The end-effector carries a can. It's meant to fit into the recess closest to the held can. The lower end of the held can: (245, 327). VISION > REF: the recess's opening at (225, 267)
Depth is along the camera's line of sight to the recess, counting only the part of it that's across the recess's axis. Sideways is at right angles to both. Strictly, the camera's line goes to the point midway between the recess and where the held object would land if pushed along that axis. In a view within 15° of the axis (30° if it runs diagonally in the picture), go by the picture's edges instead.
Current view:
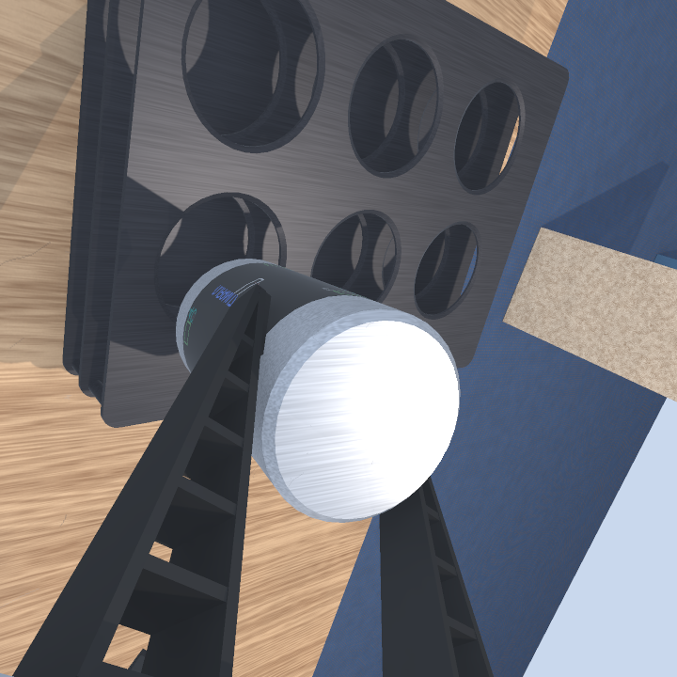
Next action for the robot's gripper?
Tilt the can's back end 18.9° away from the camera, pivoting on its leading end. Shift the can 13.9 mm up in the image and 6.8 mm toward the camera. Then guide it straight in.

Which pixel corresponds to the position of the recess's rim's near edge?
(174, 229)

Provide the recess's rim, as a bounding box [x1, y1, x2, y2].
[159, 197, 282, 330]

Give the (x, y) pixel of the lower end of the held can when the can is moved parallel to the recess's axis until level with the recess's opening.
(216, 306)

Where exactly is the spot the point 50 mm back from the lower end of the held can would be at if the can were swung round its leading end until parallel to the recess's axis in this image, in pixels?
(336, 394)
